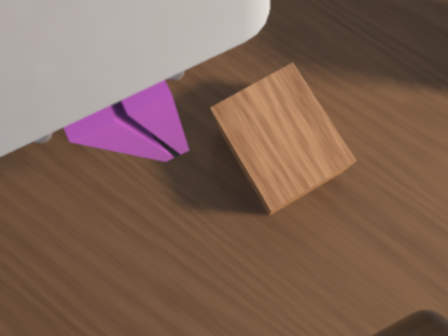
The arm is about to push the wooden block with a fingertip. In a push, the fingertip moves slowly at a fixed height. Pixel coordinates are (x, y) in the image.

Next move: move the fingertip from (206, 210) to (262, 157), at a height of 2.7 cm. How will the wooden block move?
It slides along with almost no turn.
